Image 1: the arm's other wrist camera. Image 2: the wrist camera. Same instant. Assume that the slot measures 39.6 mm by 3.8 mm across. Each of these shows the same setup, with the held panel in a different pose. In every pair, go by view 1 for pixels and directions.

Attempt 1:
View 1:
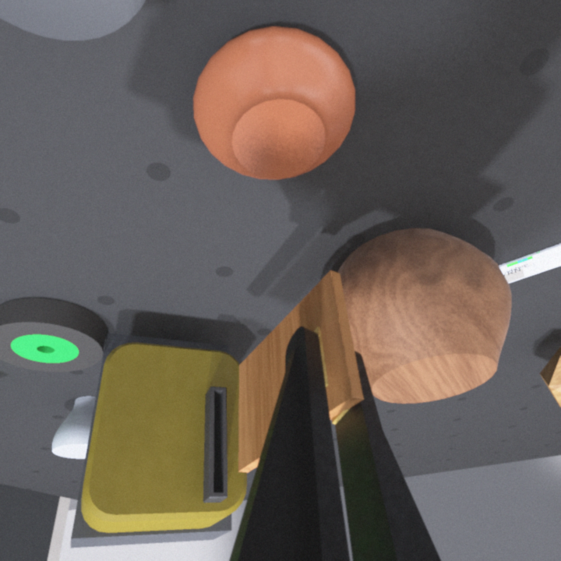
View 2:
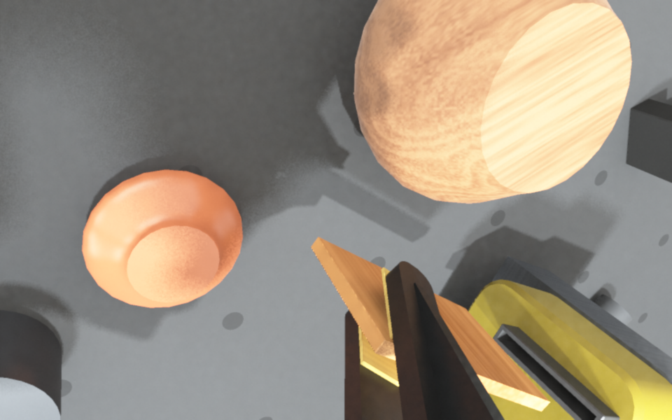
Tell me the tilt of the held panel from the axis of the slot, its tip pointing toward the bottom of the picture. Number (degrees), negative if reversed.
3
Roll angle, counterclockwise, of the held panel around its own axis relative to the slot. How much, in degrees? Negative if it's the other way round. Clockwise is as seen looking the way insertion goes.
-3
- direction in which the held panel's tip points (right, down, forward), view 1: [-0.49, 0.57, 0.66]

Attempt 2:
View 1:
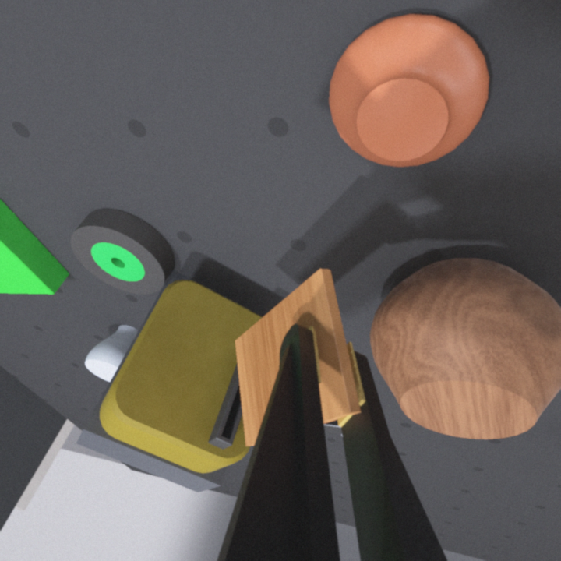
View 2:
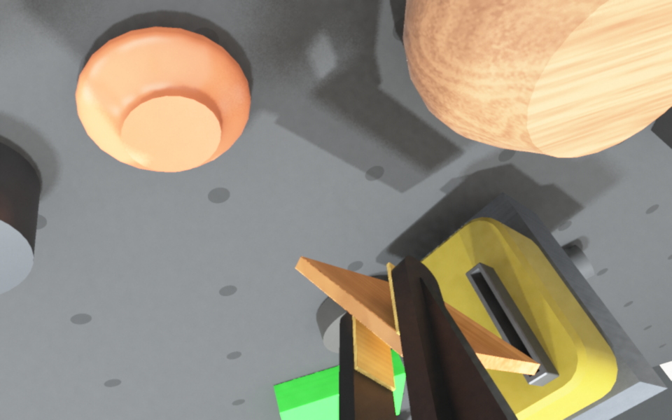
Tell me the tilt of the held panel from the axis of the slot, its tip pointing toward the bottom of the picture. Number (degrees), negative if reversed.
-2
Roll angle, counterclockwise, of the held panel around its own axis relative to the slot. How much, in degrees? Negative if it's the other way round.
27
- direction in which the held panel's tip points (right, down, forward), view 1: [-0.46, 0.43, 0.78]
